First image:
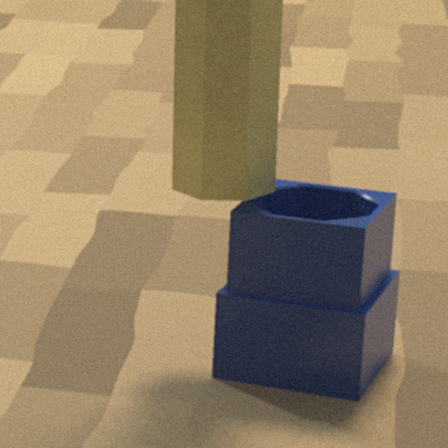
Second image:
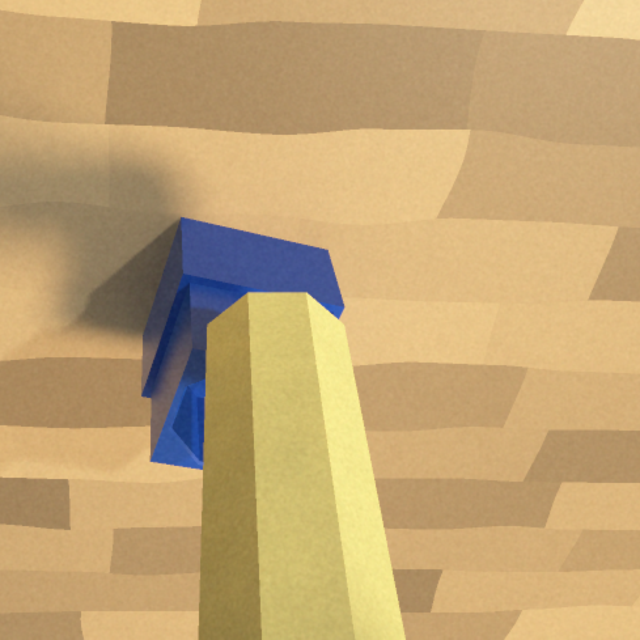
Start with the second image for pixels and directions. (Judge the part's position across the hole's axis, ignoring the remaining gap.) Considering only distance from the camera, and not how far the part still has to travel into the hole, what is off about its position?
It is too close to the camera
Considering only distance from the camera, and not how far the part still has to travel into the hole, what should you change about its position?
Move it farther from the camera
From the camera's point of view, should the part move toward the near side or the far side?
Toward the far side.
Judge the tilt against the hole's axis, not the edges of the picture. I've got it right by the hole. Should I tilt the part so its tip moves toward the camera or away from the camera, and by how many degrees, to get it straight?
Tip toward the camera, 2°
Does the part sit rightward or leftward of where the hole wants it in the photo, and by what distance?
Rightward, 7 mm
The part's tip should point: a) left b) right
a
